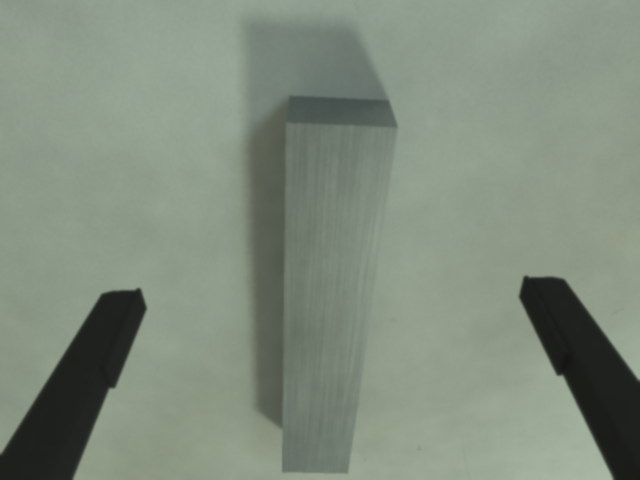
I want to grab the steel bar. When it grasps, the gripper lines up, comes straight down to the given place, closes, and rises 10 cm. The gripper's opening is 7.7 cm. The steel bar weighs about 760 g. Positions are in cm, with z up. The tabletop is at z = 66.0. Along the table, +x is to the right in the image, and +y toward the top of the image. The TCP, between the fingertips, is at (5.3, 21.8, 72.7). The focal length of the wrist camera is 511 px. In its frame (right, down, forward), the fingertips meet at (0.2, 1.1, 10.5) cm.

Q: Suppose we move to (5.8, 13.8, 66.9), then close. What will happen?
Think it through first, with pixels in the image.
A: Open fingertips: (239, 354) and (438, 348)
Their height above the table: 0.9 cm
Way in: clear.
The fingers overlap it by 1.1 cm from their tips.
Width at the pads: 2.8 cm
Once gripped, the pads press on it head-on.
Weight: about 760 g
Center of mass: (324, 323), 1.6 cm horizontally from the middle of where it's gripped
The pads can hold that.
Answer: It's held firmly, and lifts cleanly.

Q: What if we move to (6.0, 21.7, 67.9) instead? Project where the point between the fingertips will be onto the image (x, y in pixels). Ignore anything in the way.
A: (350, 184)

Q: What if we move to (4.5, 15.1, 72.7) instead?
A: (299, 475)
